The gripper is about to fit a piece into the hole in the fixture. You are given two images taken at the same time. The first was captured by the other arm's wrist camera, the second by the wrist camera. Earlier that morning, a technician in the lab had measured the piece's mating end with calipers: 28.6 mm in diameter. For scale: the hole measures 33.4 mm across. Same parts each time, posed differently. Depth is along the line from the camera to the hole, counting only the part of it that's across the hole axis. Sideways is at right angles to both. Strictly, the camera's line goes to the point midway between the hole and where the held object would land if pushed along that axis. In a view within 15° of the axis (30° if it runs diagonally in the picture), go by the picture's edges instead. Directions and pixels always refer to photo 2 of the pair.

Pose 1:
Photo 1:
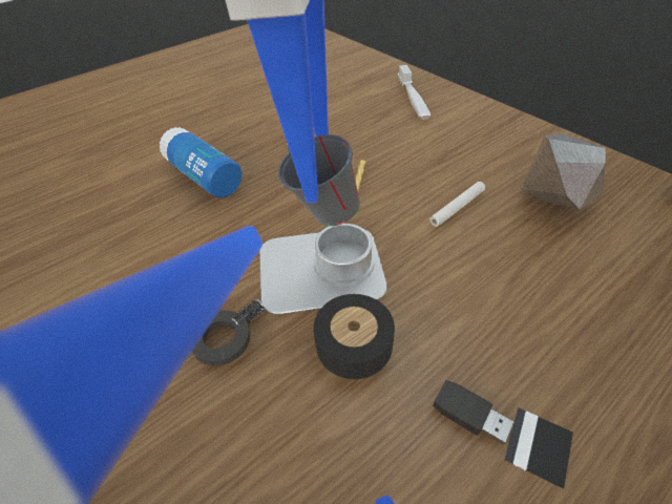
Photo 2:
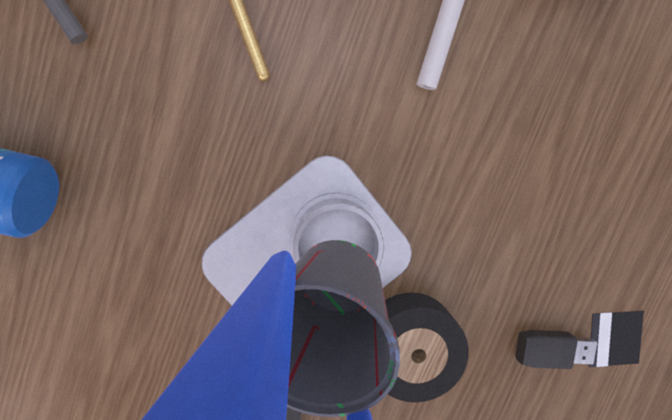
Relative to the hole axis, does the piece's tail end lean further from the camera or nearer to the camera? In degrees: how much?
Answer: 10 deg further

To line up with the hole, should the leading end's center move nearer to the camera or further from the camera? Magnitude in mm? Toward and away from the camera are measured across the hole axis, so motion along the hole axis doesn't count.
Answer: 1.3 mm nearer

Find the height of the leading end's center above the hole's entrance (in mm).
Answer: 30.7

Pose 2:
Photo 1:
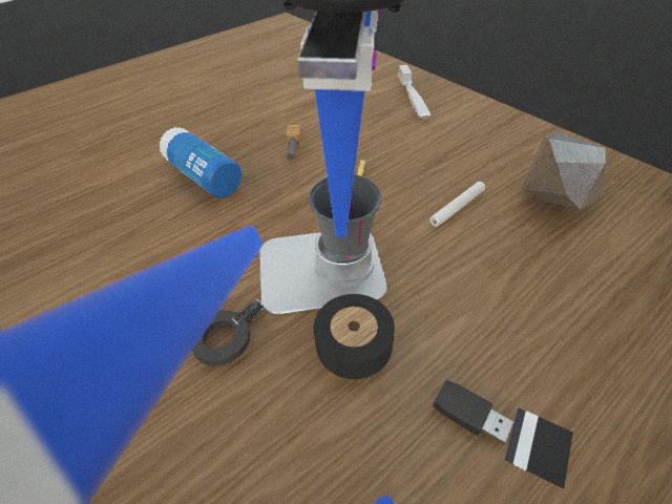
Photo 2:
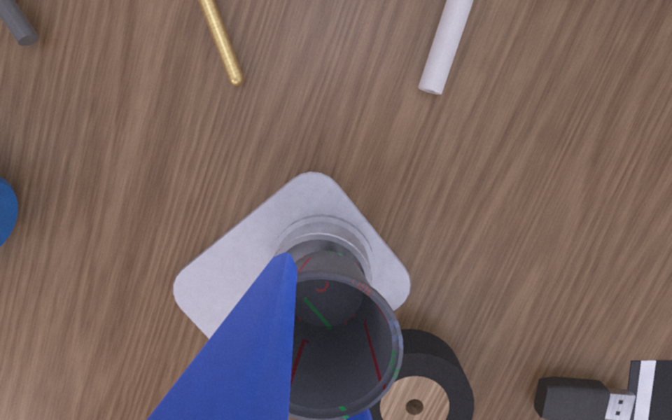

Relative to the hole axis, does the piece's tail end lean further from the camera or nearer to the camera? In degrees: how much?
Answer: 1 deg further

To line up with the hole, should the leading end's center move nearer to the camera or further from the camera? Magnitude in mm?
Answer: 0.3 mm nearer

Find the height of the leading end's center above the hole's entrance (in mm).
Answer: 3.1

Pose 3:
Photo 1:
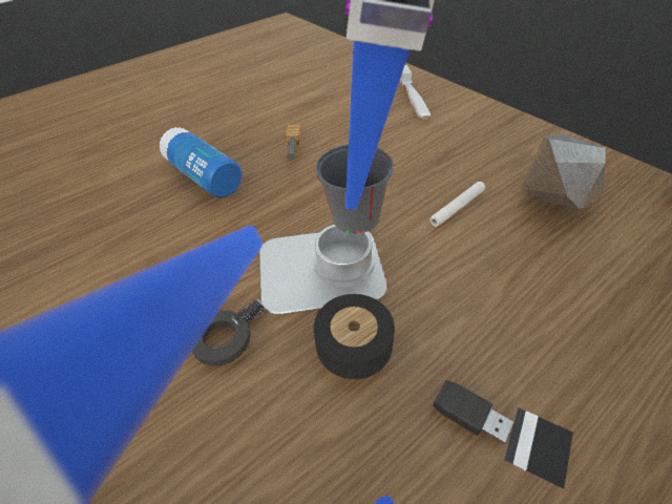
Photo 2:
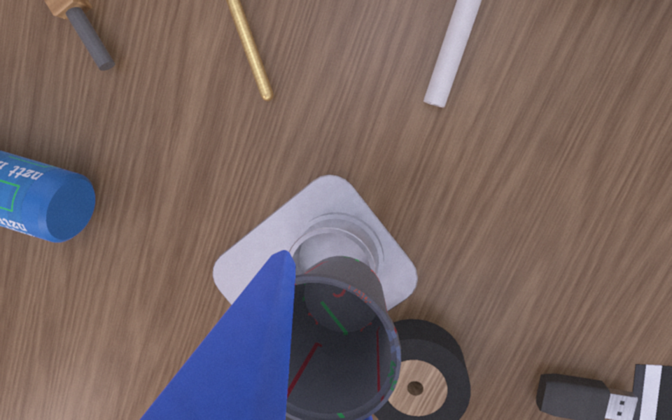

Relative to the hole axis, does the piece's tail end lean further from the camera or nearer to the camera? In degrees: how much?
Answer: 1 deg further

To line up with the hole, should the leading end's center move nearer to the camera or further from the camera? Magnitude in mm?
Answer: 4.5 mm further

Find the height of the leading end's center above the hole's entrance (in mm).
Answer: 25.1

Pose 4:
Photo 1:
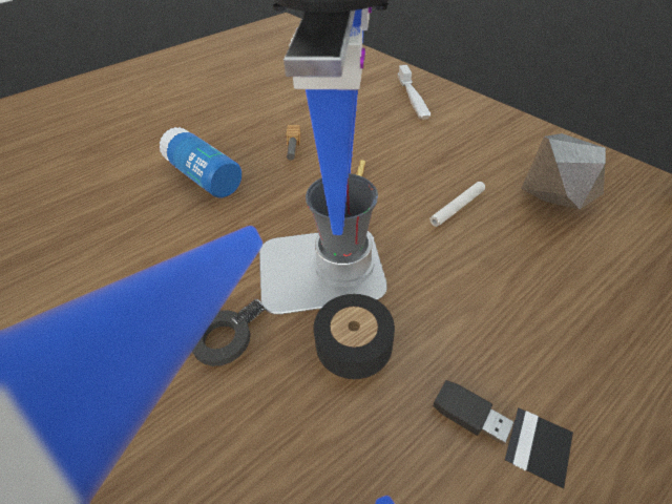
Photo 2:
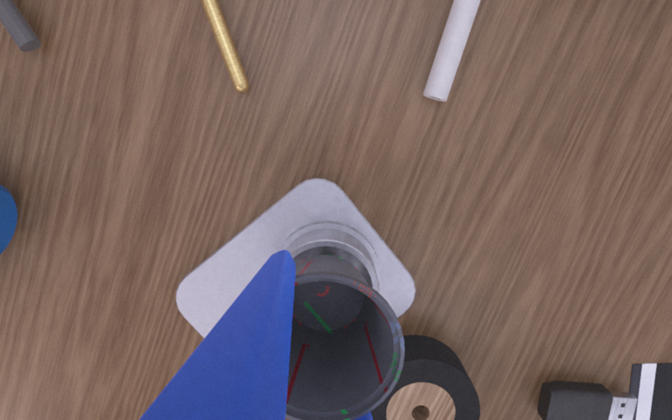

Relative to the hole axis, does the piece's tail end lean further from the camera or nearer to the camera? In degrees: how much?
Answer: 0 deg

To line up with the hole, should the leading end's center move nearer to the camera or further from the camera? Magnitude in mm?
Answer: 0.0 mm

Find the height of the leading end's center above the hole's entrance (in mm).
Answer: 2.2
